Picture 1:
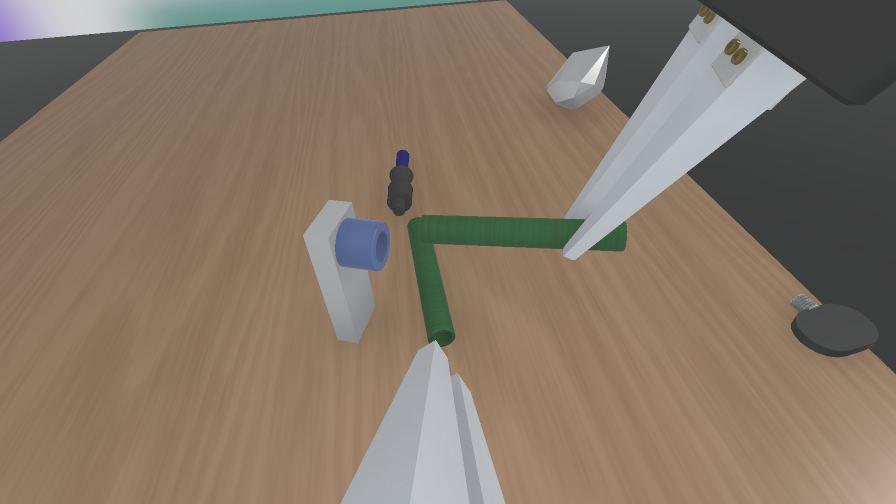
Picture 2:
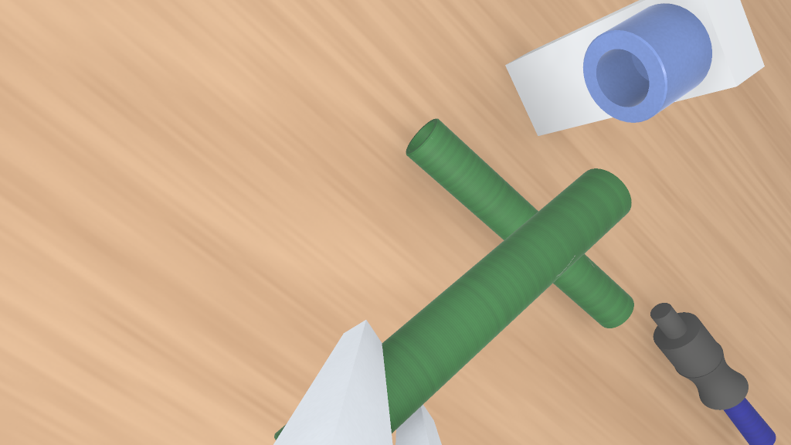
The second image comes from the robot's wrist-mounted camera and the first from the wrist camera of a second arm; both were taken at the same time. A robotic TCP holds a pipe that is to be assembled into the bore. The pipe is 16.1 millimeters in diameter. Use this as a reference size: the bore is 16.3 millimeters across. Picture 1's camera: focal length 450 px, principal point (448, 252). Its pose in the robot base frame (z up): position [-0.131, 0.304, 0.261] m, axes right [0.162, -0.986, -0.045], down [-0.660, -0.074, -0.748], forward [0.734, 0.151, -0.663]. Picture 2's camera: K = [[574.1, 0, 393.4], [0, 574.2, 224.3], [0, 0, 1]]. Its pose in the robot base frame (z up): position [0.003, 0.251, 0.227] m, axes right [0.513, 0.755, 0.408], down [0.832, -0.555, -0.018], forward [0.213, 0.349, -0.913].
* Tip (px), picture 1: (423, 229)
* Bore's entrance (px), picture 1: (381, 246)
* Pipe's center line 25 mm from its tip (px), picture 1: (467, 230)
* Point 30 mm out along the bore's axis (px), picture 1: (438, 253)
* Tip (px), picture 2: (605, 193)
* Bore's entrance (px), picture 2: (621, 78)
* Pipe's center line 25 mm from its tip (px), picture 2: (548, 244)
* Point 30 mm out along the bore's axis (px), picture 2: (543, 128)
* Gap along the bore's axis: 14.0 mm
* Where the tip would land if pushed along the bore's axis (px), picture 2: (637, 170)
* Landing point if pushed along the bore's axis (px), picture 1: (399, 226)

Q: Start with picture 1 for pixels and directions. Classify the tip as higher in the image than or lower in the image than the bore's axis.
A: Higher

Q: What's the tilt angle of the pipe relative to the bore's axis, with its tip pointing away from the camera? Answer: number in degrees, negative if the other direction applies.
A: -1

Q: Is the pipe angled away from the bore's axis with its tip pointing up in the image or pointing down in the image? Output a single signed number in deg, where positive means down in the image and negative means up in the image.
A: 4

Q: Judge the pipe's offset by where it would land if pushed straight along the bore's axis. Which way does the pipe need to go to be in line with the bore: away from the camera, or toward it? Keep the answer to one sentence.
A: It needs to go toward the camera.

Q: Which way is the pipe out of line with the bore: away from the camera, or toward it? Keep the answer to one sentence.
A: It is out of line away from the camera.

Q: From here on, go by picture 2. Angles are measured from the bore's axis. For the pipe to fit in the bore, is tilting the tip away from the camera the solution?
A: No
